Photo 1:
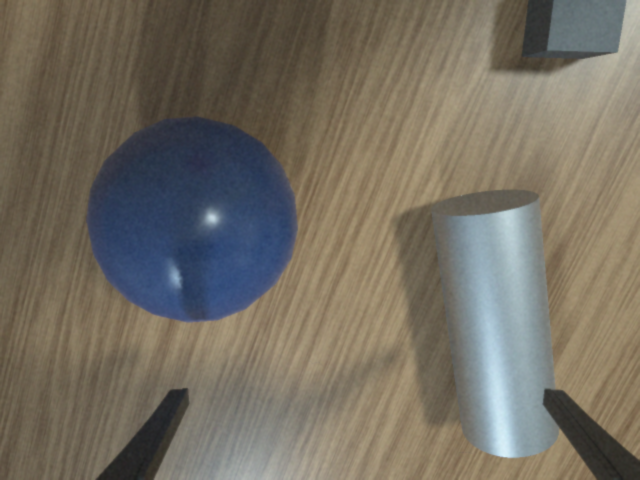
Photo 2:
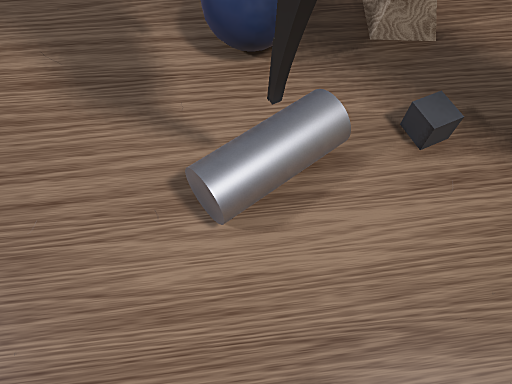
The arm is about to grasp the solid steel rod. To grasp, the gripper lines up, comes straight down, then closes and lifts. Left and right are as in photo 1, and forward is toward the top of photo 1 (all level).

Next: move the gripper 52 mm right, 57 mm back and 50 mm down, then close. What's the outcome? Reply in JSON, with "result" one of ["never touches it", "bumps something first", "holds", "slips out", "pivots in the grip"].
{"result": "never touches it"}

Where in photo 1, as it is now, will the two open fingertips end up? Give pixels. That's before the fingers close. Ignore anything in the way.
(360, 454) and (608, 455)

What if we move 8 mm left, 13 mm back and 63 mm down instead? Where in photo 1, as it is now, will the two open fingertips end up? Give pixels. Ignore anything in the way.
(211, 339) and (455, 339)

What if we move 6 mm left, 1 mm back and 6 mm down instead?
(175, 388) and (514, 388)

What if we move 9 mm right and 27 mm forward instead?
(215, 306) and (586, 306)

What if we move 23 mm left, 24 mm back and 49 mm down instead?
(167, 381) and (424, 381)

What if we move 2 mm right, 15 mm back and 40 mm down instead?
(224, 372) and (498, 372)

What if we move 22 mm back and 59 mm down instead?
(231, 365) and (476, 365)
